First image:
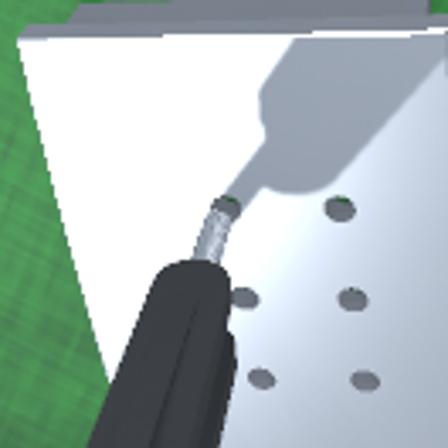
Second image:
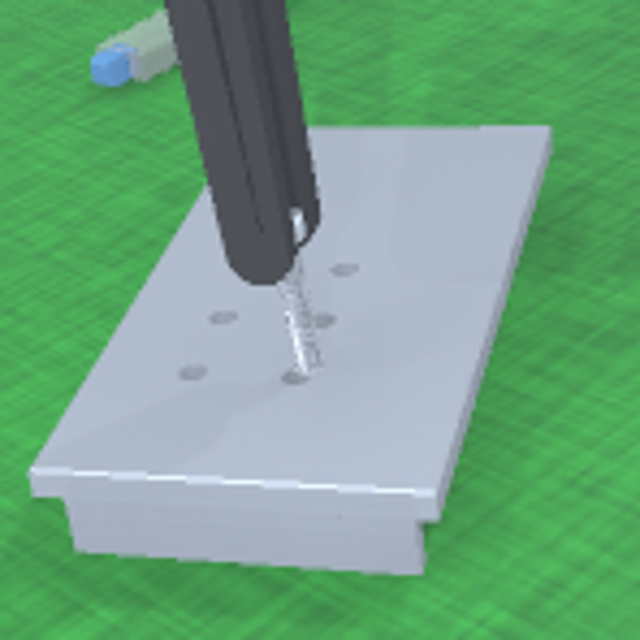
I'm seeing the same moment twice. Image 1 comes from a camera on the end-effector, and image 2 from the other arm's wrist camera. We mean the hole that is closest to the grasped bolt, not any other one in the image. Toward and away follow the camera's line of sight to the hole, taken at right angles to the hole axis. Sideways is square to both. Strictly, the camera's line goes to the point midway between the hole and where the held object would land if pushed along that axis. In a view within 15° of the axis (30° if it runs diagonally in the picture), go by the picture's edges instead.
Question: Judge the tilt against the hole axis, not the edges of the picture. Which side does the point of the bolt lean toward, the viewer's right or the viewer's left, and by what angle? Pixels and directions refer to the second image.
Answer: The viewer's right, 3.4°
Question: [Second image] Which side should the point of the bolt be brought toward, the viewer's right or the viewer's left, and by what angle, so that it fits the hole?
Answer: The viewer's left, 3.4°
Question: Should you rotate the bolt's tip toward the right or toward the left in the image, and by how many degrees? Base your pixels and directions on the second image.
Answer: Toward the left, 3.4°
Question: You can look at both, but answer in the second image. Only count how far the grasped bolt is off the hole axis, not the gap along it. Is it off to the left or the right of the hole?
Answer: right
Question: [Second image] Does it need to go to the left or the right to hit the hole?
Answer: left
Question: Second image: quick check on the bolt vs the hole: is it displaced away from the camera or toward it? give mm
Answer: away from the camera, 1.5 mm
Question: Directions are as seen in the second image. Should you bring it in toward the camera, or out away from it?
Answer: In toward the camera
